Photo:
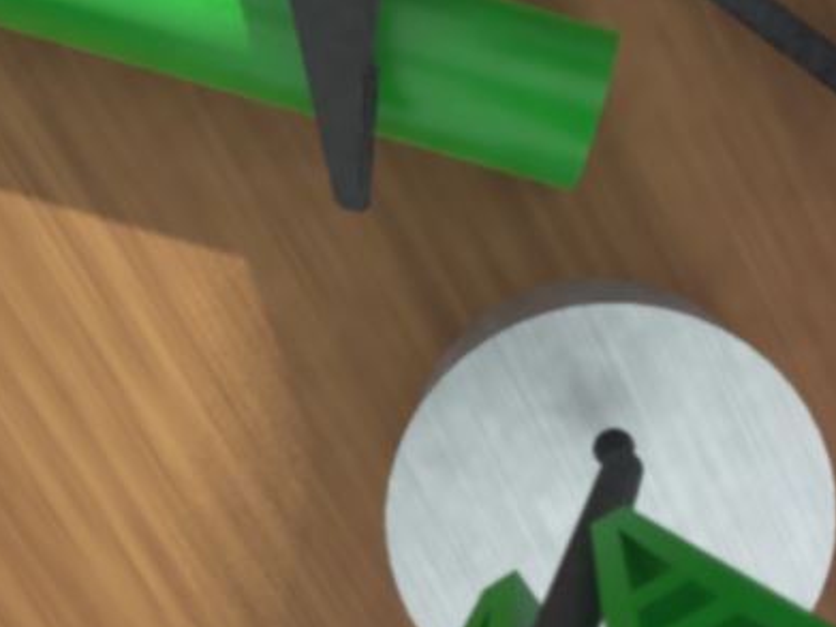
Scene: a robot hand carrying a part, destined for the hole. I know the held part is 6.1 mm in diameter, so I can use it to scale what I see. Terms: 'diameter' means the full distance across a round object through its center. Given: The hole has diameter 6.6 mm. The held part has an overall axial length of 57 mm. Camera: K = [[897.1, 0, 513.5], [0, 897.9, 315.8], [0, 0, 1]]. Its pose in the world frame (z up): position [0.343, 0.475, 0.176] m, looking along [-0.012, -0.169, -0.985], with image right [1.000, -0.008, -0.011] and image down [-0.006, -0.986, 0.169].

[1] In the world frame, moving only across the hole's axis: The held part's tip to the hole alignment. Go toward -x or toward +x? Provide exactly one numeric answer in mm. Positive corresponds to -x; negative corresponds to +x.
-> +0.5
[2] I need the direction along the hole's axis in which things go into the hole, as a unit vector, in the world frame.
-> [0.00, 0.00, -1.00]
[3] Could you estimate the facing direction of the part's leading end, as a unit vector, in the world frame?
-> [0.22, 0.01, -0.97]
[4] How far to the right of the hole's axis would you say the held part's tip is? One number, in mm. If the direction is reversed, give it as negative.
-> +0.3
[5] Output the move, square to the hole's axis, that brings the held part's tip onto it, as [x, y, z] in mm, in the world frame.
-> [-0.5, 0.4, 0.0]
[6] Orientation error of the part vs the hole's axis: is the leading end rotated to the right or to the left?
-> Right
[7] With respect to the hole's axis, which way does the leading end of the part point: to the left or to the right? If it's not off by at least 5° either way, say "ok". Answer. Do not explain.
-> Right
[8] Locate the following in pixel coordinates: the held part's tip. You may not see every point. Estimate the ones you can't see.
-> (622, 469)
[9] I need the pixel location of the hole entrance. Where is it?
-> (613, 448)
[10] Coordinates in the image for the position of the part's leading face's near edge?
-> (616, 449)
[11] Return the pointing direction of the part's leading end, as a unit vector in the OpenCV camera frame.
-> [0.24, -0.18, 0.96]
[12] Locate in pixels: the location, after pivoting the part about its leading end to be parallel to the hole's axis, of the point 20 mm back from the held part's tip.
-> (640, 525)
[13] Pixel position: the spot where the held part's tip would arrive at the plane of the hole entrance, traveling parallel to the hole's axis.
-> (616, 451)
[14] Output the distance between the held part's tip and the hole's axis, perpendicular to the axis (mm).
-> 0.6
